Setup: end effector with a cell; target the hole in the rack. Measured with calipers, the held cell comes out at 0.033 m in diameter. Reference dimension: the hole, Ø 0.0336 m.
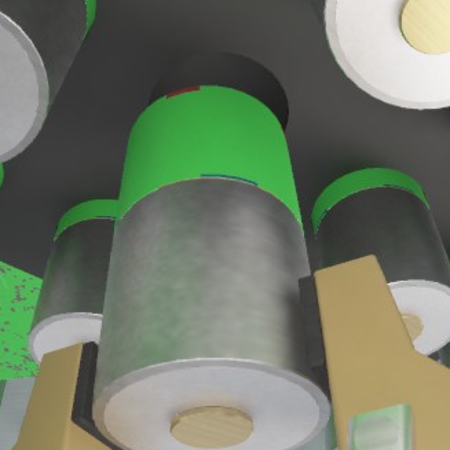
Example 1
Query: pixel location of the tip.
(207, 153)

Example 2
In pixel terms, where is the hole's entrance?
(218, 114)

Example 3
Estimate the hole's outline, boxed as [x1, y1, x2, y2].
[148, 52, 288, 170]

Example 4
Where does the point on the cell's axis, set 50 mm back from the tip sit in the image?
(210, 357)

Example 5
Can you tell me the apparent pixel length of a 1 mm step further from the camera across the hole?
3.5

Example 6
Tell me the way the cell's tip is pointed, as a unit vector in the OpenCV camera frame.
[-0.03, -0.80, 0.60]

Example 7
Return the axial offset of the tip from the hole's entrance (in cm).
1.99 cm

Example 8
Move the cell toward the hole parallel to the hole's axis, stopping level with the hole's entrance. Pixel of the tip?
(208, 105)

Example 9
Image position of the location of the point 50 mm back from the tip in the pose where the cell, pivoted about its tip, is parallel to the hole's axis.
(201, 352)

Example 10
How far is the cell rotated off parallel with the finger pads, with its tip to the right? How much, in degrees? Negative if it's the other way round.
-1

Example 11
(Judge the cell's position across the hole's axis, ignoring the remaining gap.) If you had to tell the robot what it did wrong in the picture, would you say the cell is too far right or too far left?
I'd say it's too far left.

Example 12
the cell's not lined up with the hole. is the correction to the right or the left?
to the right

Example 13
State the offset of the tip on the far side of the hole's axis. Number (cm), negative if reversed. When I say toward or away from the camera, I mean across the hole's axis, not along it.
-0.25

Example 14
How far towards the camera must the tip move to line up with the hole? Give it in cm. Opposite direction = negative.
-0.25

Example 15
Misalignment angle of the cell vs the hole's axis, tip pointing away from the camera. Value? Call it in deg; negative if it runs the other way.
-1

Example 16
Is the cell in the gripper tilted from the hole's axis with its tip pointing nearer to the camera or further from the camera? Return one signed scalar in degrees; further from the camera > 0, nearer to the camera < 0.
-1

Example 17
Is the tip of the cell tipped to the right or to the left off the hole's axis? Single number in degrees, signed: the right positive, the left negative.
-1

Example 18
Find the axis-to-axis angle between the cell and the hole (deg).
2°
